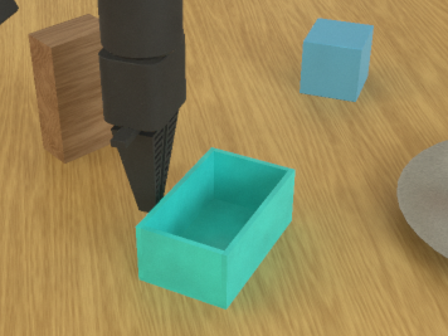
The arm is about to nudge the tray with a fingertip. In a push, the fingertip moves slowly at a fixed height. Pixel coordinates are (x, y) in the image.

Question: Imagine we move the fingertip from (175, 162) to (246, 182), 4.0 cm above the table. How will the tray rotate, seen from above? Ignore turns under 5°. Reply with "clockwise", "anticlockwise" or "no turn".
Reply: clockwise
